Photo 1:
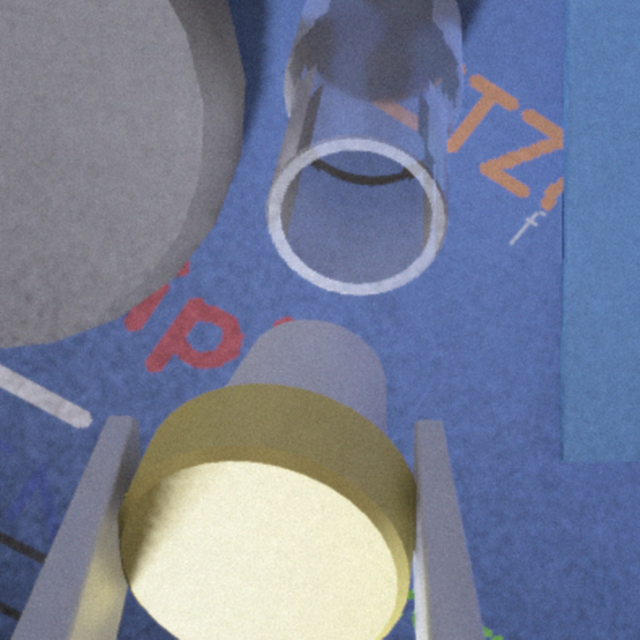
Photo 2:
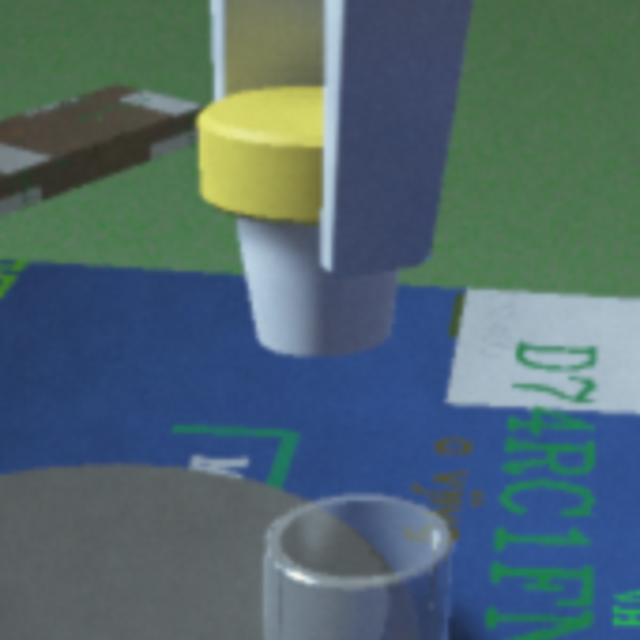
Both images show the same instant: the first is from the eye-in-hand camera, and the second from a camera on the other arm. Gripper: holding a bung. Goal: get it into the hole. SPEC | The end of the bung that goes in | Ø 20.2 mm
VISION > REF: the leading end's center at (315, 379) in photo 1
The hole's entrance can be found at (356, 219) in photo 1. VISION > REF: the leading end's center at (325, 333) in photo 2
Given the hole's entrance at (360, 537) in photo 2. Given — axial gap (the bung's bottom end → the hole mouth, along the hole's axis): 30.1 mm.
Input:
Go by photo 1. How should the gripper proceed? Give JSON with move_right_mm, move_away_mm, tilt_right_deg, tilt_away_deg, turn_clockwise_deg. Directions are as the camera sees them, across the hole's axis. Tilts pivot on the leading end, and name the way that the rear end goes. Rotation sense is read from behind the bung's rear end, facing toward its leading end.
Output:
{"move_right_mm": 2.2, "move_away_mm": -4.8, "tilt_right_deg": 5, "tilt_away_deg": -1, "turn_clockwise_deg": 0}
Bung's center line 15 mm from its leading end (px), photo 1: (289, 466)
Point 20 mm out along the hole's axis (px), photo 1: (345, 299)
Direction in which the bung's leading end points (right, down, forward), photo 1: [0.15, -0.48, 0.87]
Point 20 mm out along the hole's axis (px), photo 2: (365, 405)
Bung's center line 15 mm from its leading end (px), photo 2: (322, 223)
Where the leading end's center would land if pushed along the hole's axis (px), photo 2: (319, 536)
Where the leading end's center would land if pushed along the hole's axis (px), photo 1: (335, 247)
